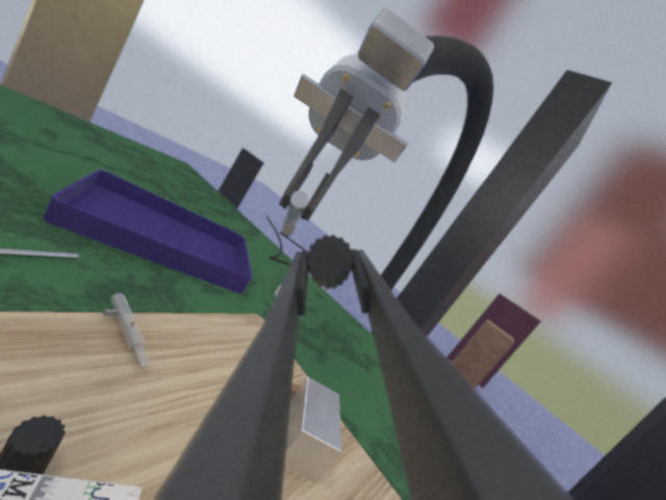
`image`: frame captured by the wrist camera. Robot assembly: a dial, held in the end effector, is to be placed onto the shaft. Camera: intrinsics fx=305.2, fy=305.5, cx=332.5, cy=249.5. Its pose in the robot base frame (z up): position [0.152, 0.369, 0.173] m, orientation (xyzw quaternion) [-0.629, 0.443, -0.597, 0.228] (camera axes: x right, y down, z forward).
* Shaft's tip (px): (299,199)
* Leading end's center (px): (329,269)
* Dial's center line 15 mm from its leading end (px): (330,261)
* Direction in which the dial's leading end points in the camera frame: [-0.02, 0.27, 0.96]

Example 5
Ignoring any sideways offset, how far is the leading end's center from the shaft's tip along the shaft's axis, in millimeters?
Can't tell exactly when looking along the axis: about 0 to 13 mm. A look from the side would help.
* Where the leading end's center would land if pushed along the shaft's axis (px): (326,269)
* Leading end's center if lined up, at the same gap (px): (301,195)

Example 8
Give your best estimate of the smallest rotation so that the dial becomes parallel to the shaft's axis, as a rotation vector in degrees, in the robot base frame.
[4, -5, 14]

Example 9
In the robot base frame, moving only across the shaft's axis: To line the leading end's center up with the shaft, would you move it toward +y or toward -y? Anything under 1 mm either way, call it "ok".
+y

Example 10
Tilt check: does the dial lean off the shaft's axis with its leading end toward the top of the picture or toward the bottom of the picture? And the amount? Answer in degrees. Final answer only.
12° down

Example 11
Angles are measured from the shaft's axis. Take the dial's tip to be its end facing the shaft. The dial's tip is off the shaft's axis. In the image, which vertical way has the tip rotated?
Down

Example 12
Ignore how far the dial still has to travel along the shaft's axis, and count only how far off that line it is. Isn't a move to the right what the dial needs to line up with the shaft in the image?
No

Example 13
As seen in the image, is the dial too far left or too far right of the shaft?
Too far right

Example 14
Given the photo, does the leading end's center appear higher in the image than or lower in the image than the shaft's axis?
Lower

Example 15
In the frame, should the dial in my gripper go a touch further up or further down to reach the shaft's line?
up

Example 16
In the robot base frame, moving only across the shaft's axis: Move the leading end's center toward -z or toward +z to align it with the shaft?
+z
